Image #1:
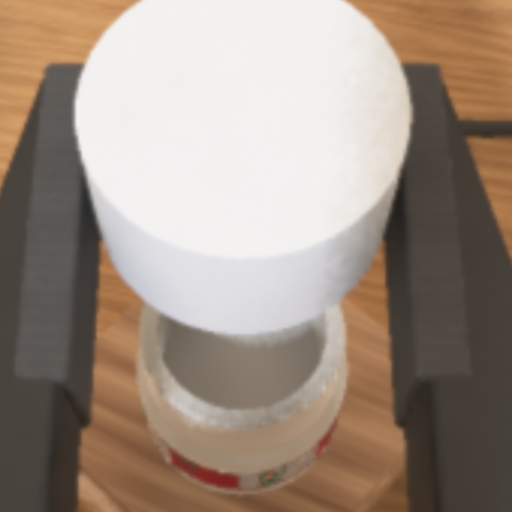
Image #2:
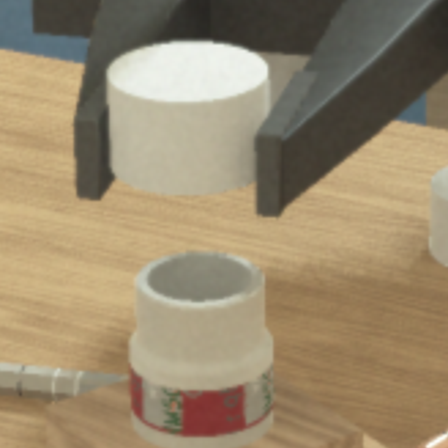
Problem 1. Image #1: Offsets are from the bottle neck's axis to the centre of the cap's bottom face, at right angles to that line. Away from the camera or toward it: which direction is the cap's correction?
Toward the camera.
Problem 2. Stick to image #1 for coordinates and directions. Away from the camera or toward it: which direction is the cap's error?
Away from the camera.
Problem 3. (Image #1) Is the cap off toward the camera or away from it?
away
